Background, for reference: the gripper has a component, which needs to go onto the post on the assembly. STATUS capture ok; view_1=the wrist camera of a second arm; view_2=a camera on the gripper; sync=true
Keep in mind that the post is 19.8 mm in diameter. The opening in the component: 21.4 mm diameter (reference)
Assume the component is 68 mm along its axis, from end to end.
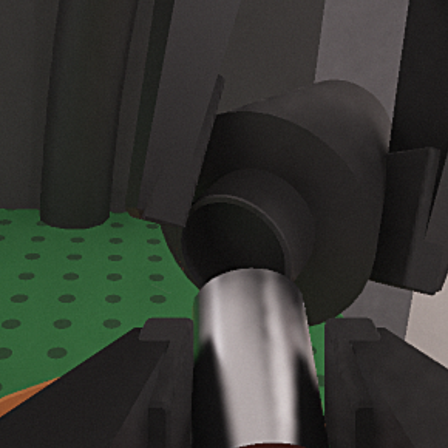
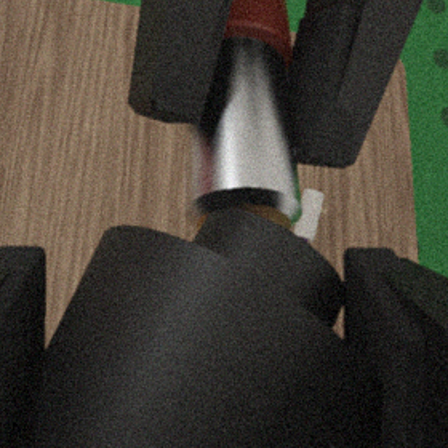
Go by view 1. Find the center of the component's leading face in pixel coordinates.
(231, 255)
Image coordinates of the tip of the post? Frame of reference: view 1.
(247, 300)
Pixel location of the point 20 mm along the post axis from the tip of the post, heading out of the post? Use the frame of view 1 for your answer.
(241, 224)
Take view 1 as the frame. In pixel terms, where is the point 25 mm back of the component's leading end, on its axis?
(280, 198)
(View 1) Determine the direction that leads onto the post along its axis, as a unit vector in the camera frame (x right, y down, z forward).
[0.08, 0.51, -0.86]
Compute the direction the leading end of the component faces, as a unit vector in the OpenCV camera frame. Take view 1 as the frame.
[-0.40, 0.28, -0.87]
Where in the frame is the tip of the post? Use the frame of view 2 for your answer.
(243, 225)
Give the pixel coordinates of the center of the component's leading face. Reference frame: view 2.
(273, 258)
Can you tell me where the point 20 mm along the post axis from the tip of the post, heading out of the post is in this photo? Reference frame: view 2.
(250, 355)
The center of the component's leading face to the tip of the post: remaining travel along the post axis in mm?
6.7 mm
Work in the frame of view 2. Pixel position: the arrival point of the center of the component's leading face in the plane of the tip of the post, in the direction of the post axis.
(270, 217)
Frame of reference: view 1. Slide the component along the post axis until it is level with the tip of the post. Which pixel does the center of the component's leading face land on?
(233, 282)
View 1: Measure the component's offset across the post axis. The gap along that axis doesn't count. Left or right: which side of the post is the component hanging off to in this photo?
left
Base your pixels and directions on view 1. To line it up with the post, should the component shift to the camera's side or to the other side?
the other side
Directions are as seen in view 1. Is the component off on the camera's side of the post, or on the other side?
the camera's side
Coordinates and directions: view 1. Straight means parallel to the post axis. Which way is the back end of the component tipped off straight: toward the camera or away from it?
The back end is tipped away from the camera.
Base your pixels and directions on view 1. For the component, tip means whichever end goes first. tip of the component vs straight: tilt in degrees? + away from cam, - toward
-14°
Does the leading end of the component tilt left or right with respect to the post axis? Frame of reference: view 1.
left
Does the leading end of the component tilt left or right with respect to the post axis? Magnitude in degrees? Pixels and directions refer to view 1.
left, 27°
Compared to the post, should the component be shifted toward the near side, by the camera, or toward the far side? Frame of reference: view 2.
Toward the far side, 2.7 mm.
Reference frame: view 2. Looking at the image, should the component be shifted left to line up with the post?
Yes
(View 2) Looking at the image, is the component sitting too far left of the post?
No
